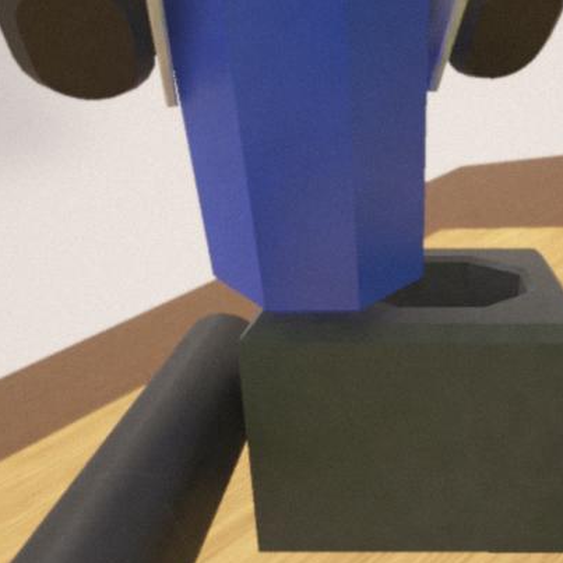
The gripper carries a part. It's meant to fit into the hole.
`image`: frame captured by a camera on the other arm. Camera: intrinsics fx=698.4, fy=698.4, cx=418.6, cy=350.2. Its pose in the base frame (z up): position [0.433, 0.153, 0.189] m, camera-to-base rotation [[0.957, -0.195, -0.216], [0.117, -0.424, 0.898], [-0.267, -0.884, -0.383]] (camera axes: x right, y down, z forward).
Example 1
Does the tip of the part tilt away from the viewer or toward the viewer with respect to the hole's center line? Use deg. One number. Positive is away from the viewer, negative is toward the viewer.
+16
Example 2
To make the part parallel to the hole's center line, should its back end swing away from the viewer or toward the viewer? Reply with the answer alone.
away
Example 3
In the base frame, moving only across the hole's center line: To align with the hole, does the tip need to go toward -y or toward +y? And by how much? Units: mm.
+y, 16 mm
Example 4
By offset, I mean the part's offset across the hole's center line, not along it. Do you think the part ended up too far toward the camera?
Yes
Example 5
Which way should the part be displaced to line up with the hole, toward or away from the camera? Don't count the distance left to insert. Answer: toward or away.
away
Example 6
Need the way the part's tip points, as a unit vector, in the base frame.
[-0.30, 0.21, -0.93]
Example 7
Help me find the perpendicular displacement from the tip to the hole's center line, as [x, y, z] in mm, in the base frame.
[14.4, 16.4, -4.9]
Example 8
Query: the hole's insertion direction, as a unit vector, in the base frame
[-0.26, -0.06, -0.96]
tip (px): [322, 261]
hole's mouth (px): [438, 278]
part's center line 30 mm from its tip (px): [305, 37]
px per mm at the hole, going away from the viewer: 1.7
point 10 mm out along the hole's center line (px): [439, 218]
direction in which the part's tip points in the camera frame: [-0.02, 0.79, 0.61]
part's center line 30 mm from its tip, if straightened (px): [311, 30]
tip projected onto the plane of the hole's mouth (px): [325, 305]
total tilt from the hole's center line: 16°
